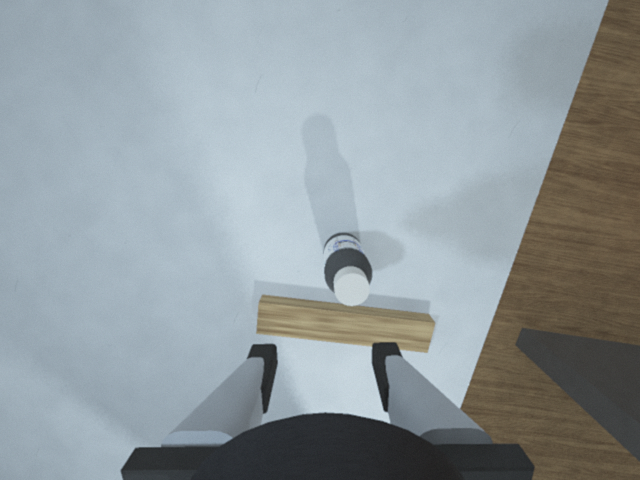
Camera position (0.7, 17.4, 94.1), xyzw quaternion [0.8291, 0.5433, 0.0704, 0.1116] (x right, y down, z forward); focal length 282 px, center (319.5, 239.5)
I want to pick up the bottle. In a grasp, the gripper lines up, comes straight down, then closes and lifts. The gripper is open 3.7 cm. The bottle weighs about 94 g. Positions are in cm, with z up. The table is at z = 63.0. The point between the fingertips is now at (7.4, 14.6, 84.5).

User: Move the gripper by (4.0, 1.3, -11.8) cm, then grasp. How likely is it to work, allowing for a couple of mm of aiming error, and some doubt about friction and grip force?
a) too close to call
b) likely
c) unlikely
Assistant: a

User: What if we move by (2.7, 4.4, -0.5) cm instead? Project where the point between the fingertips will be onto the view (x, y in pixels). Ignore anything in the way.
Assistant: (445, 361)

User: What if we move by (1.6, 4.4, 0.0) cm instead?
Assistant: (443, 347)
